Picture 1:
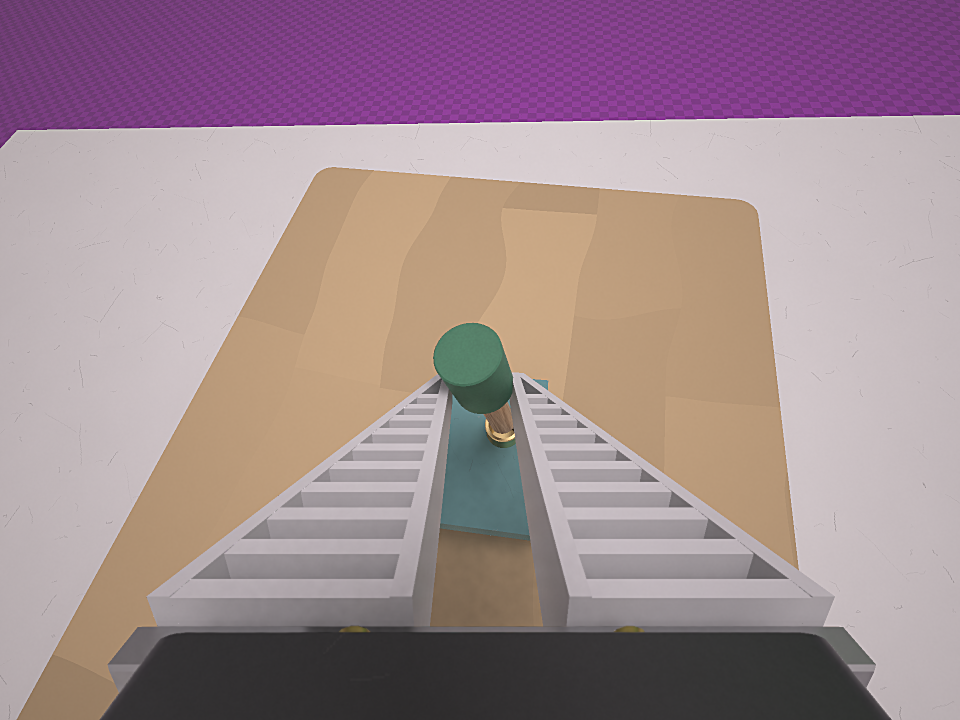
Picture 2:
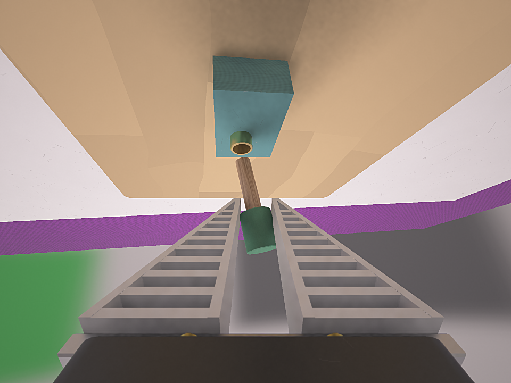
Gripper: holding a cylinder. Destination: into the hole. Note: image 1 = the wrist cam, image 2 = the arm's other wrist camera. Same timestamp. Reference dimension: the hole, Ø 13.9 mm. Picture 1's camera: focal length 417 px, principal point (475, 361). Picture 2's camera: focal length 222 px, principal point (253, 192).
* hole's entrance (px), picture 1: (503, 423)
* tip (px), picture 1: (502, 421)
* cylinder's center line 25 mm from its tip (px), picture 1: (492, 401)
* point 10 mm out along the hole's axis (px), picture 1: (502, 416)
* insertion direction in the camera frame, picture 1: [0.08, 0.45, 0.89]
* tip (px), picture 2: (242, 161)
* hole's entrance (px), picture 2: (241, 149)
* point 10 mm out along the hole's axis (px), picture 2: (242, 160)
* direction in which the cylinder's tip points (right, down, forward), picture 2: [-0.22, -0.90, 0.38]
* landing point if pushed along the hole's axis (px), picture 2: (241, 146)
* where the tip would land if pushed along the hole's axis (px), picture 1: (503, 430)
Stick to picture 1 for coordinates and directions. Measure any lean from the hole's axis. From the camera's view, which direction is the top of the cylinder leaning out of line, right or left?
Left
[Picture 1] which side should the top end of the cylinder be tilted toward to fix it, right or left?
right
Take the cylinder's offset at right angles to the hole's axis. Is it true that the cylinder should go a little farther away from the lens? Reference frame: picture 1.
Yes
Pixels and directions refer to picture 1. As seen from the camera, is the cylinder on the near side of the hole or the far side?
near
